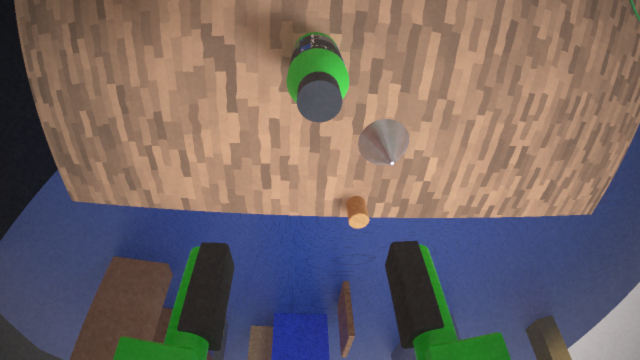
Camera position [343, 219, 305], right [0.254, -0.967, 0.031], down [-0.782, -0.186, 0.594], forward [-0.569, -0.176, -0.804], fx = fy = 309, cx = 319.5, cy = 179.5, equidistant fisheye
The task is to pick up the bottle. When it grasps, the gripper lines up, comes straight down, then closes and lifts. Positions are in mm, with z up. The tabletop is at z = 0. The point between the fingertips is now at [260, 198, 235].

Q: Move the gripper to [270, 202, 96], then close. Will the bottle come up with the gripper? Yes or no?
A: Yes
